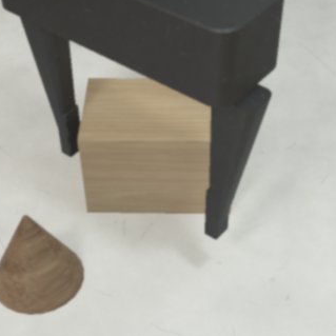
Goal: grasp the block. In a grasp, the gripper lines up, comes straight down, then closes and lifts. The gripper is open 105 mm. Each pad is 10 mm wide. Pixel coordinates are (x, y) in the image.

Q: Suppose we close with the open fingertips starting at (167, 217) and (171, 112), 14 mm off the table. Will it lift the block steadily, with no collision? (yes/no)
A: yes
